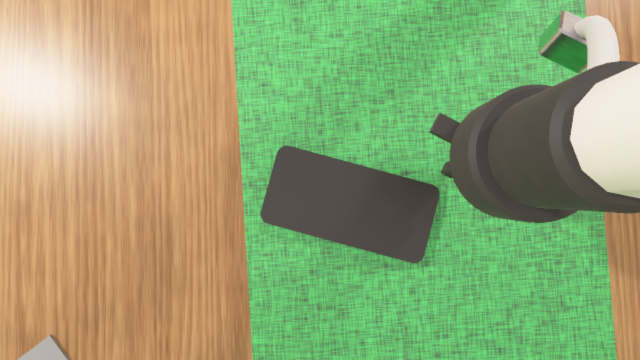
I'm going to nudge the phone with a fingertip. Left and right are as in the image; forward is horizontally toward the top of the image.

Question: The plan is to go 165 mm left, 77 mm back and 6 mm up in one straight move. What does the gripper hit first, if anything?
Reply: The phone
